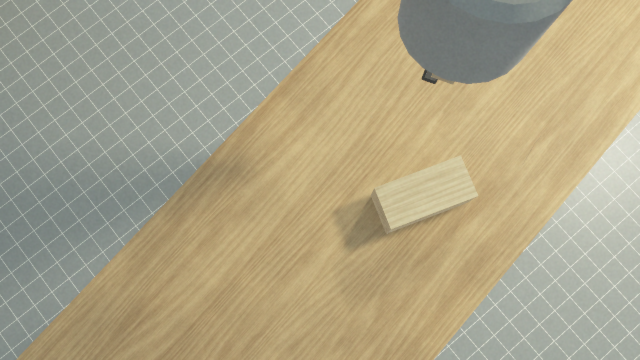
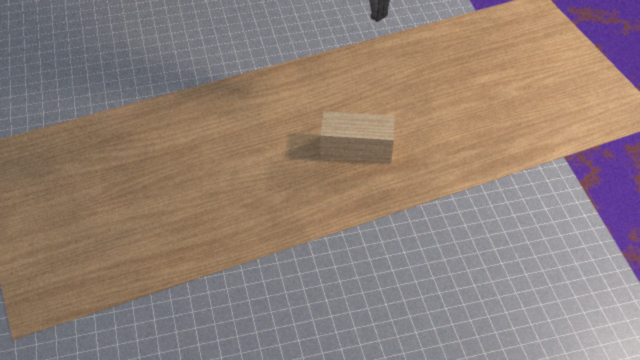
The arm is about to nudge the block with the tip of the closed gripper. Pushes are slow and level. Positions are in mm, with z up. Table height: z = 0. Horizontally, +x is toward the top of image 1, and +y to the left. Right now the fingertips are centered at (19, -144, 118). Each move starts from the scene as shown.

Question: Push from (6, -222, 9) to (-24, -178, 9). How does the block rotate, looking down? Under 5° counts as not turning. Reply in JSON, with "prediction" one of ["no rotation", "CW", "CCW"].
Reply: {"prediction": "no rotation"}

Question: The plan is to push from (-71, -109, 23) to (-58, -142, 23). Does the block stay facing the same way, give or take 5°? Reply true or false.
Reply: false

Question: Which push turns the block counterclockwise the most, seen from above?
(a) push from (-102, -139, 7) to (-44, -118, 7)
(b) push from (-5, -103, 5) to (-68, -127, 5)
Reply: (b)

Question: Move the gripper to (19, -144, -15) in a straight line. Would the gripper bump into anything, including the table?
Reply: Yes

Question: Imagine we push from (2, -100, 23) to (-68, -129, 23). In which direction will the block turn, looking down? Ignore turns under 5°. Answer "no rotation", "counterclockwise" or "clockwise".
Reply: counterclockwise

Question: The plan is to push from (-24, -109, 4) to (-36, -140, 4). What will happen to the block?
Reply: It slides, and turns counterclockwise by about 10° (seen from above).

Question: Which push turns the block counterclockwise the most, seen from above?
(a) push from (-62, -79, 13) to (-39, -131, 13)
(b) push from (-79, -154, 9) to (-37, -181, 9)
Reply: (b)

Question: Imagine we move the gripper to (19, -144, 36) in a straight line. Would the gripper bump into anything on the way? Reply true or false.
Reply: false

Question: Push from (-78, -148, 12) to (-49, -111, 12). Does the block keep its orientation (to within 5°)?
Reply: No.

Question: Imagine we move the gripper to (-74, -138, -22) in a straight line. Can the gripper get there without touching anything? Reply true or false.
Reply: false
